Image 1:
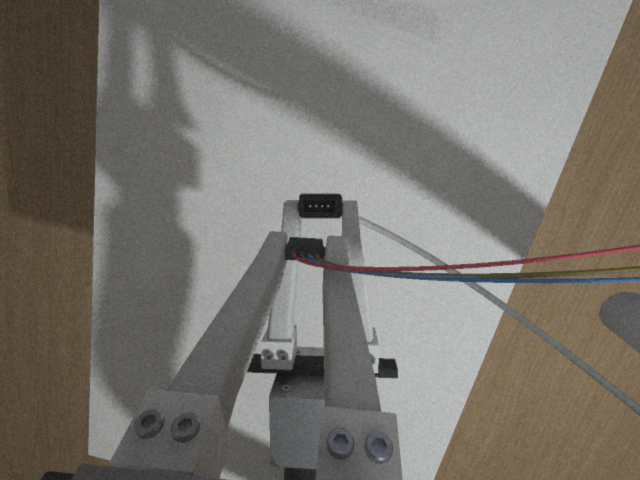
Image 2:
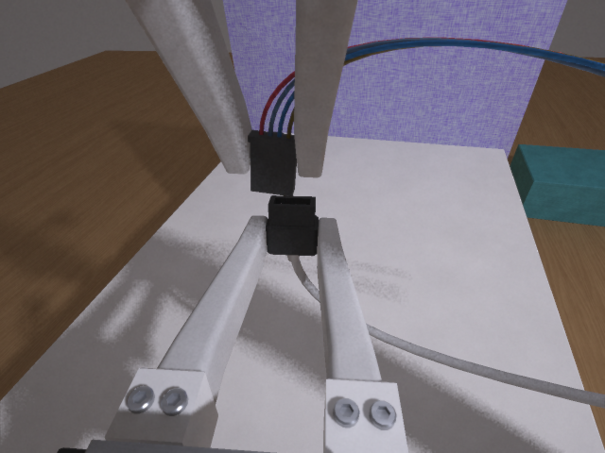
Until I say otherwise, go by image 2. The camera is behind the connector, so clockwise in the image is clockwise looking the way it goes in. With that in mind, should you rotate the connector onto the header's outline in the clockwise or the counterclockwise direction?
Rotate it in the counterclockwise direction.
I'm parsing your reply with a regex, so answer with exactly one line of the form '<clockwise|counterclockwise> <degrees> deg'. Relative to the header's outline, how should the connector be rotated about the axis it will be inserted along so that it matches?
counterclockwise 3.4 deg
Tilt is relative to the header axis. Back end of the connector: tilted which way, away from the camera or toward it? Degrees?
Toward the camera, 5.6°
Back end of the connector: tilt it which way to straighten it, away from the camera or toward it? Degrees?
Away from the camera, 5.6°
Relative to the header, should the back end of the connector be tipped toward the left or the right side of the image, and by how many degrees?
Toward the left side, 4.3 degrees
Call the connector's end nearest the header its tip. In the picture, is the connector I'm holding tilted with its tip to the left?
Yes
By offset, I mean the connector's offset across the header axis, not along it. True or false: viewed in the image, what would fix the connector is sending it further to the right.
True
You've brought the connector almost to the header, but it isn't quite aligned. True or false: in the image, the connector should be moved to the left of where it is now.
False
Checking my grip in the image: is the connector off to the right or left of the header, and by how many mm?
Left, 7.3 mm
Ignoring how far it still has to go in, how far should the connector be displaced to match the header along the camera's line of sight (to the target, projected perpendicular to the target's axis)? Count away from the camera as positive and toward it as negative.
+16.0 mm
